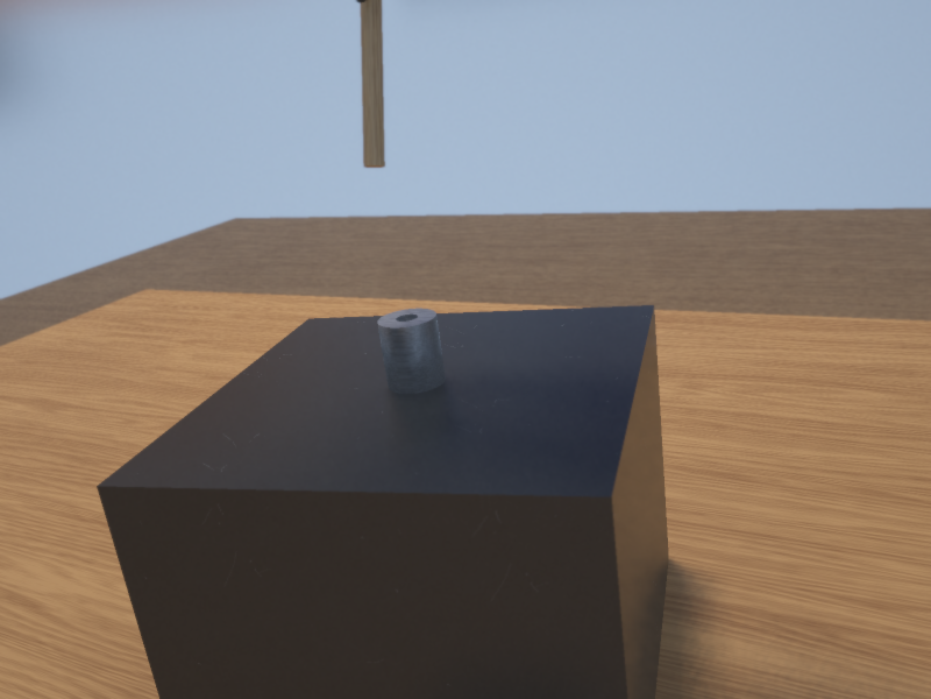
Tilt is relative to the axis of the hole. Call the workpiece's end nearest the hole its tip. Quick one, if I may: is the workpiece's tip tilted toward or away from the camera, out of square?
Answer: Toward
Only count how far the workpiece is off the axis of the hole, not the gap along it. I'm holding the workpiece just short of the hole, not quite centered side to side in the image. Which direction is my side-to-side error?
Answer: Leftward.
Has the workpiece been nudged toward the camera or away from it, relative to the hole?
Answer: Away from it
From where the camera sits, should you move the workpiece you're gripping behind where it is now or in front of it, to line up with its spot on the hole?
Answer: In front
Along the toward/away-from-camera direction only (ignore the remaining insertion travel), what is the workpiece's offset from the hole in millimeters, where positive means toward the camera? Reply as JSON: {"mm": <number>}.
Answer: {"mm": -2.5}
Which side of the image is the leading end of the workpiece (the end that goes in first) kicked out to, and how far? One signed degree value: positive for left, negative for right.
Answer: 8°
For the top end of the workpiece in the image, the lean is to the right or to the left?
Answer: right
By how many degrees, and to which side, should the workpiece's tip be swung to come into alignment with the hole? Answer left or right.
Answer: 8 degrees, right
